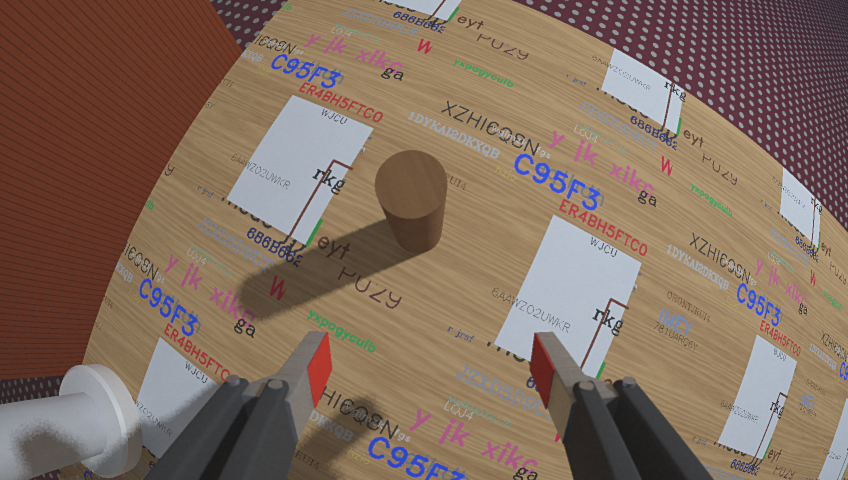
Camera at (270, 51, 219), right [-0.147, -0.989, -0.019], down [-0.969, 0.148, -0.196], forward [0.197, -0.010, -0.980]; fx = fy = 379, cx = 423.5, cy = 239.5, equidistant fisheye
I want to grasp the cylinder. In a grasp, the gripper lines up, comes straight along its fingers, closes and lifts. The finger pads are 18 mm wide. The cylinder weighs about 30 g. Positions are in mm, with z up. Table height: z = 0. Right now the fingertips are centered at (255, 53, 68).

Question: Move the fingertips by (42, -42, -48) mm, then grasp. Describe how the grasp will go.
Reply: A finger hits the cylinder on the way in.

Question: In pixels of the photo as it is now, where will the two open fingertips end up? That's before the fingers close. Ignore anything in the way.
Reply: (421, 253) and (567, 253)

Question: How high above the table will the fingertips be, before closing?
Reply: 20 mm

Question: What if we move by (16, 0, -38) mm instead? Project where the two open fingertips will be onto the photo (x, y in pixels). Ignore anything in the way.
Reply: (345, 313) and (507, 314)

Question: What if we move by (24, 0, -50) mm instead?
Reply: (348, 297) and (500, 298)

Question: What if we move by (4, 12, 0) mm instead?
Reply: (302, 343) and (502, 347)
